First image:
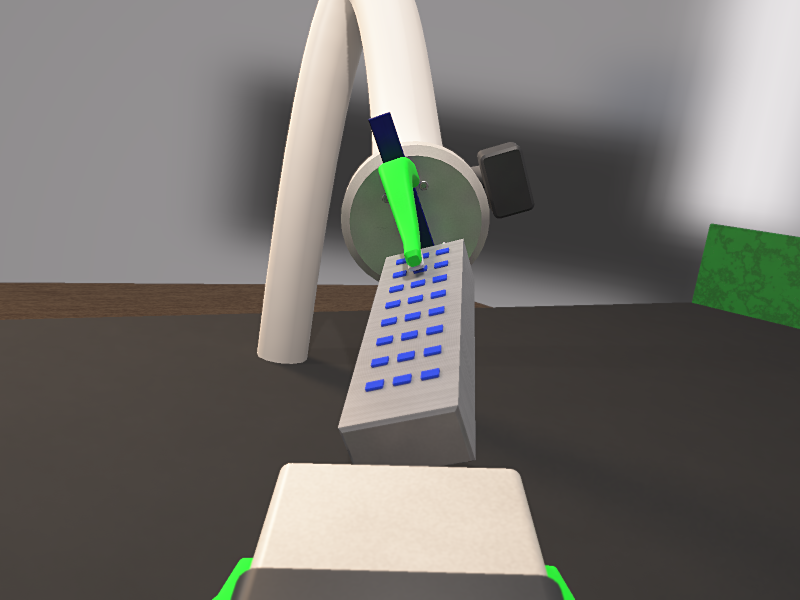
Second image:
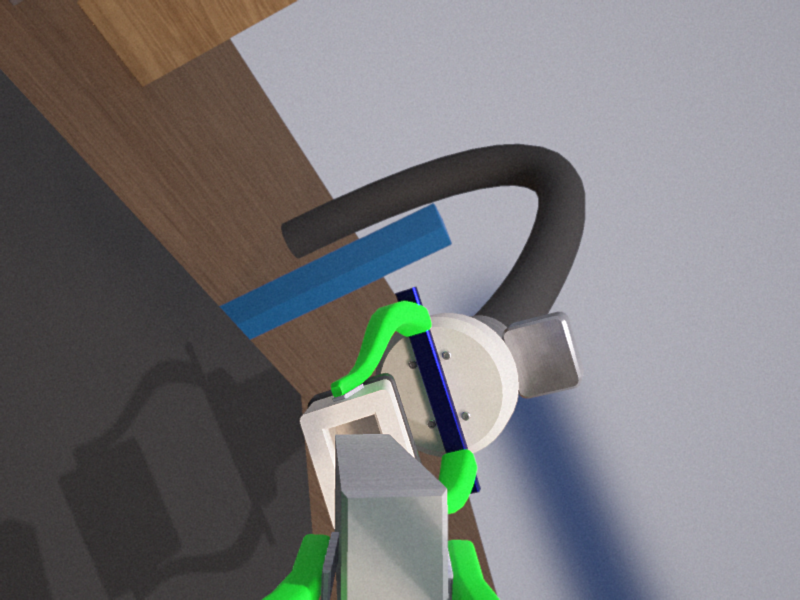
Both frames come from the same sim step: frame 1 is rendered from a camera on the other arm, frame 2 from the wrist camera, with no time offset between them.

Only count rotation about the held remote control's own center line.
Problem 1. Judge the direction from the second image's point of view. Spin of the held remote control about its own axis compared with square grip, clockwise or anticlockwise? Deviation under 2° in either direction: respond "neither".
anticlockwise
